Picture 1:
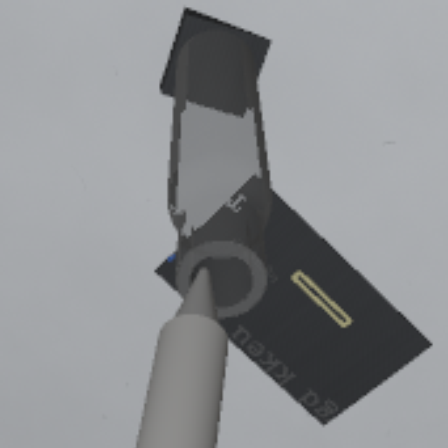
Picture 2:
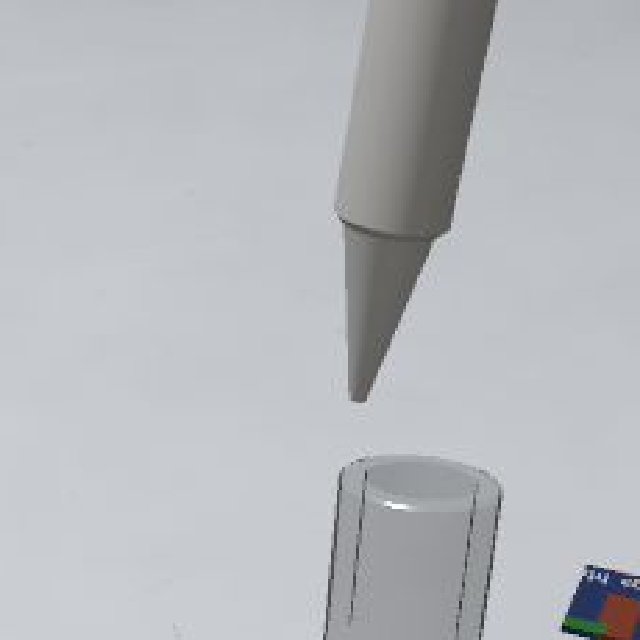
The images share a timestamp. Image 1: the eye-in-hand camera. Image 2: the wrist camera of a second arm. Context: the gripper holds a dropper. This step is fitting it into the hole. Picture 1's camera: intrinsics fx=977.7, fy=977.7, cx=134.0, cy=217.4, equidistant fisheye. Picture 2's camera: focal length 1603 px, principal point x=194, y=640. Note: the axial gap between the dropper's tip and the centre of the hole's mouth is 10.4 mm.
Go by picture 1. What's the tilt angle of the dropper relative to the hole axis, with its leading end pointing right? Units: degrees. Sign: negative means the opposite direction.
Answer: 5
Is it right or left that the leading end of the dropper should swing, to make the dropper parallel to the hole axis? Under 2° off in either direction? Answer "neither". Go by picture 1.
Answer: left
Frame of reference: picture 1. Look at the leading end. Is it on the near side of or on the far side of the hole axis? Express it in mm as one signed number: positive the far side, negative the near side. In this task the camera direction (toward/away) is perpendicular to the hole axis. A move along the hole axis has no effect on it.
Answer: -8.9
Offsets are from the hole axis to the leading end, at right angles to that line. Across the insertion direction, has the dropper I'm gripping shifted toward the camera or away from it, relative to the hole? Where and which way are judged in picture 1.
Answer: It has shifted toward the camera.
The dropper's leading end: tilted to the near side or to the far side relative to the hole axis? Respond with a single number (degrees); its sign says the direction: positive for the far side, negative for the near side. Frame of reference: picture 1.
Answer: -4
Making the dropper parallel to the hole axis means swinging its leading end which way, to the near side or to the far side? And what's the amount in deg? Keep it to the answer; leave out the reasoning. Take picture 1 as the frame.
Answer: far side, 4°
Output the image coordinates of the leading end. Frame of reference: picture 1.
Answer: x=204, y=272
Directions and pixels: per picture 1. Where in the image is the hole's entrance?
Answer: x=221, y=281
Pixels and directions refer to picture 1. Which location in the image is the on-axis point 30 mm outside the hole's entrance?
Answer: x=223, y=372
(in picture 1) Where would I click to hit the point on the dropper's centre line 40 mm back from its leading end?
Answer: x=180, y=421
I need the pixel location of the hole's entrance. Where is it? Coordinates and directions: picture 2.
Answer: x=420, y=480
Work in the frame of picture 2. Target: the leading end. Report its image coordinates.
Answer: x=357, y=399
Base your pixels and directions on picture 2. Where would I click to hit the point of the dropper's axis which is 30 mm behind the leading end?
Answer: x=409, y=122
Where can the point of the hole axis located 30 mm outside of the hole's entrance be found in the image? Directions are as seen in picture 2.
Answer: x=451, y=216
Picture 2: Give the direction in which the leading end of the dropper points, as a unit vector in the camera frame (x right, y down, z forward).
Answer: [-0.13, 0.86, 0.50]
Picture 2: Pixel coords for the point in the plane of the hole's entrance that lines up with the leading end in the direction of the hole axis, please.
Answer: x=348, y=488
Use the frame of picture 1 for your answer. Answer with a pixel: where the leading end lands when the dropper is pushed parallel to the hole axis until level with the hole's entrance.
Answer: x=204, y=244
